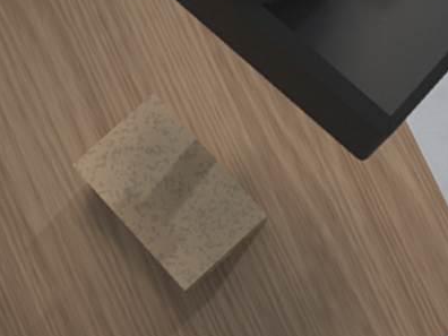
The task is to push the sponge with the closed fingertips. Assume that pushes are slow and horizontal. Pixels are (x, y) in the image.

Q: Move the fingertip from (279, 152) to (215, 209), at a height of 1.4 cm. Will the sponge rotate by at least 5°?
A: Yes
